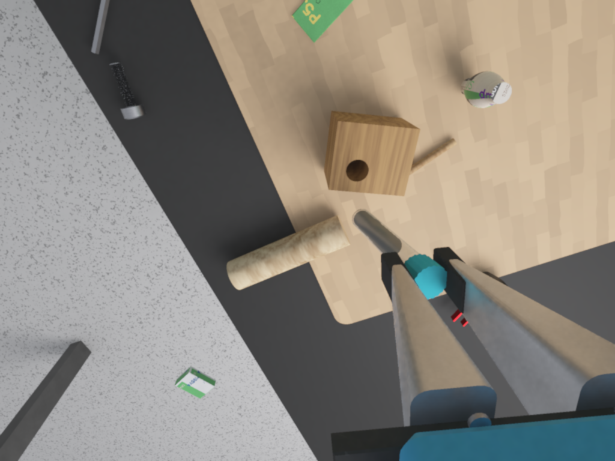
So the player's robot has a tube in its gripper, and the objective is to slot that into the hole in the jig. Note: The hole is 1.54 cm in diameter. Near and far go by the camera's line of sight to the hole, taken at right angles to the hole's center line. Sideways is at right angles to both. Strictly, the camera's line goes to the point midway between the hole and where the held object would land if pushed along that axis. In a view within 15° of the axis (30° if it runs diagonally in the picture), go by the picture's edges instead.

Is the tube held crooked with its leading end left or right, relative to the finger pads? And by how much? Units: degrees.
left, 10°
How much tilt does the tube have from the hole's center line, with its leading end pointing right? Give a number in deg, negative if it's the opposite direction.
-11
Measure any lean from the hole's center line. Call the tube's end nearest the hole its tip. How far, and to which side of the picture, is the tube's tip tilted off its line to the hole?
11° to the left
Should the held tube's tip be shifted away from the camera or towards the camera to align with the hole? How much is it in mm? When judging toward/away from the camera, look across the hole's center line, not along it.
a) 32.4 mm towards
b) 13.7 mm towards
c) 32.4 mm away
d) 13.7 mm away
a
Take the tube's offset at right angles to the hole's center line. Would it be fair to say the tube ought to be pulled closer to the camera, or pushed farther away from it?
pulled
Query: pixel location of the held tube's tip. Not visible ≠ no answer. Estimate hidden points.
(361, 217)
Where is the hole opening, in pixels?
(357, 170)
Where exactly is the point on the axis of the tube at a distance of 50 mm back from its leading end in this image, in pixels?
(390, 245)
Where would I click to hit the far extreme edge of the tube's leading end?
(364, 225)
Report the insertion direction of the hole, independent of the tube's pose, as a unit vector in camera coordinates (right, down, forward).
[-0.04, -0.46, 0.89]
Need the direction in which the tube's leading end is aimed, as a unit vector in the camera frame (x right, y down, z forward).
[-0.20, -0.36, 0.91]
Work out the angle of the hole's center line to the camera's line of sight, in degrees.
20°
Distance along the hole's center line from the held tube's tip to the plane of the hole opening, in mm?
2.3 mm
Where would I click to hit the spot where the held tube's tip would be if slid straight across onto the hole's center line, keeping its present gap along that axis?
(357, 171)
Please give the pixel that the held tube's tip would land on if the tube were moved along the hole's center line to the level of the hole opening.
(360, 216)
